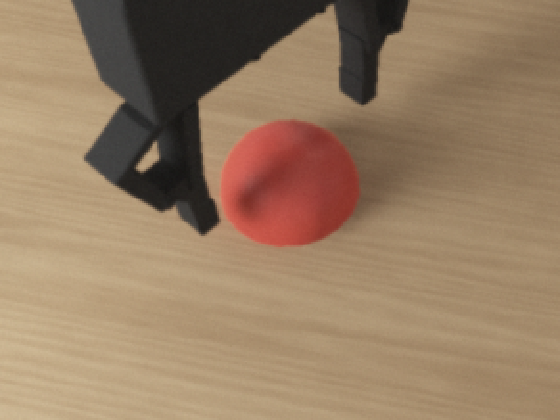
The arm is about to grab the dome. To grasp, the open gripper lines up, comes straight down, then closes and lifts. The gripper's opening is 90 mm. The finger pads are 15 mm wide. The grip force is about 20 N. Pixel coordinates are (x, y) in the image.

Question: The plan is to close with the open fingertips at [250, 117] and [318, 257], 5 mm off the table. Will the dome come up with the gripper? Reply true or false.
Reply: true
